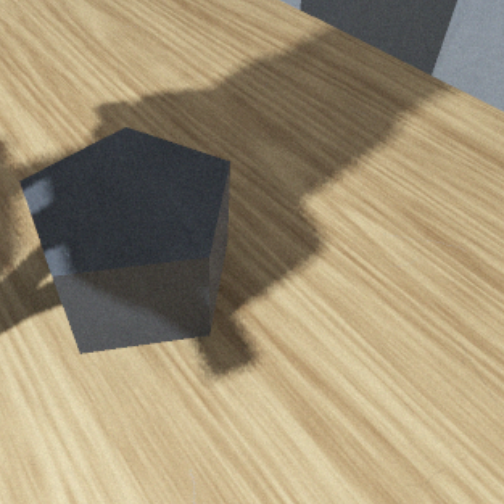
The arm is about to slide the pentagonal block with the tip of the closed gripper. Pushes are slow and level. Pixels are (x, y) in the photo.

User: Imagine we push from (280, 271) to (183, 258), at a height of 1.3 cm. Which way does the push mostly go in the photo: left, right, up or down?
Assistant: left

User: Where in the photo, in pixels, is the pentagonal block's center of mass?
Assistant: (135, 237)

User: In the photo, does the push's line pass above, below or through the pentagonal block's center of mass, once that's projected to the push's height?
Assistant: Through it

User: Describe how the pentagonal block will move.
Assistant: It slides along with almost no turn.
